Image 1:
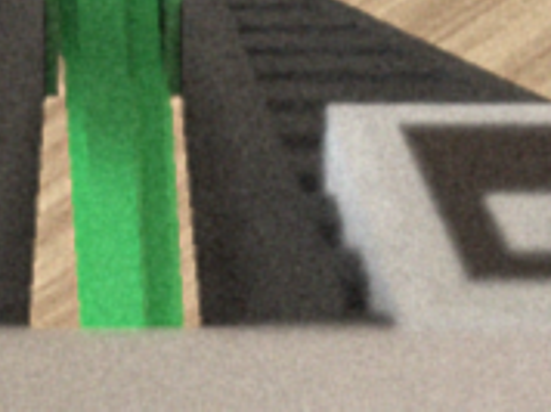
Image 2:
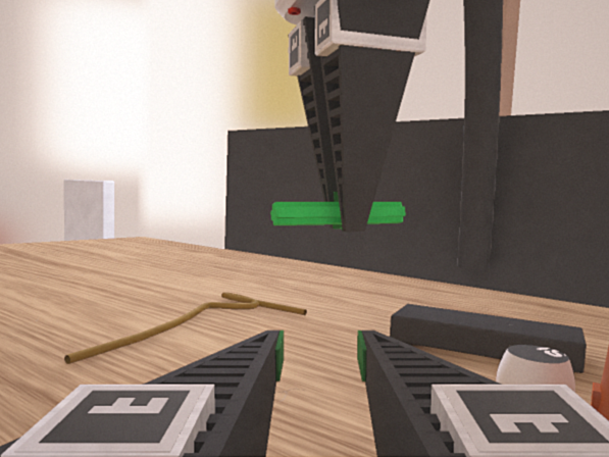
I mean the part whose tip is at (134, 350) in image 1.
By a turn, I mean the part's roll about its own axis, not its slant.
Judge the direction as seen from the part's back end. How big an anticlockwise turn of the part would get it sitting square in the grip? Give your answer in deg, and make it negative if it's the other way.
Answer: +13
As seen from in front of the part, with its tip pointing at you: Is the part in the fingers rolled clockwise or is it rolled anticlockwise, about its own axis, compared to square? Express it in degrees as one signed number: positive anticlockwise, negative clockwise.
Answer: +13
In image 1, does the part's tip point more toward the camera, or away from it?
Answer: away
